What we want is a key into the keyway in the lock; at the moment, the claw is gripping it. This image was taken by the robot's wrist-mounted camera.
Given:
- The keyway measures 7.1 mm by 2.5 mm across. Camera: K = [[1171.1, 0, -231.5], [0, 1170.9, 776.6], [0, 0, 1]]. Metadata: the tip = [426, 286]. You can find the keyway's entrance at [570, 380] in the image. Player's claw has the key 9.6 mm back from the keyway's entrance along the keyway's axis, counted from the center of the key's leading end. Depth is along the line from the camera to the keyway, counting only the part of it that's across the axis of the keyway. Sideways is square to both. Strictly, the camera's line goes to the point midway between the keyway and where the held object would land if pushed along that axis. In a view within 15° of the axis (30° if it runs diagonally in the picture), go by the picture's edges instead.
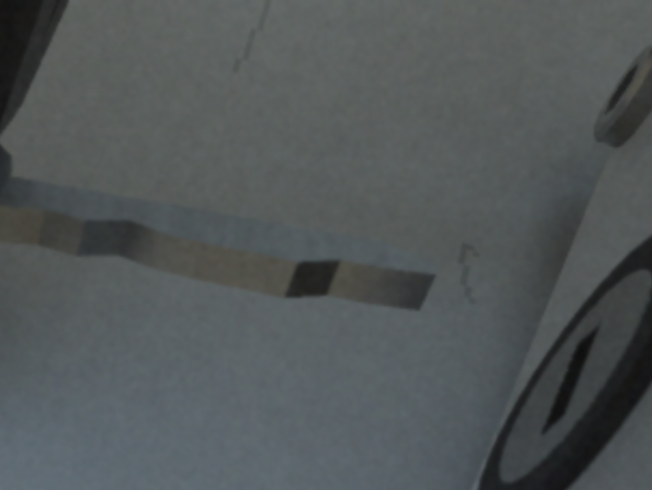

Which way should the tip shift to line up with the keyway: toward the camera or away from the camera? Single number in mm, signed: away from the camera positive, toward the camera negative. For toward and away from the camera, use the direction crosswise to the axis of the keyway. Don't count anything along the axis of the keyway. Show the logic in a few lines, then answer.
Tip at [426, 286], keyway at [570, 380]
Gap along the axis ≈ 9.6 mm
Pushed straight in, it lands at [580, 346]
Its miss has a component of 11.2 px away from the camera
Scale that way ≈ 4.4 px/mm
Offset = 11.2 / 4.4 = 2.5 mm
So: -2.5

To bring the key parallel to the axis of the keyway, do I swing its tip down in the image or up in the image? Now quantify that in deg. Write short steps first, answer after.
Tip at [426, 286]
20 mm back along its center line: [102, 228]
If it were straight, that would be at [123, 170]
The difference has a component of 61.8 px down in the image
At about 17.88 px/mm, that's 61.8 / 17.88 = 3.5 mm
Its tail end leans asin(3.5 / 20) = 10° that way, so its tip points up in the image
So: Down, 10°

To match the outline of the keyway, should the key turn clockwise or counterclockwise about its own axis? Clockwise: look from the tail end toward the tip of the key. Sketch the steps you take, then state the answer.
Across its tip, its midline runs from [418, 304] to [434, 268]
Matched to the keyway, that would run from [418, 299] to [434, 274]
So it's rolled about 30° counterclockwise
So: Clockwise
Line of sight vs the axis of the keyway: 76°
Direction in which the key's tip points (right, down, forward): [0.95, 0.26, -0.17]
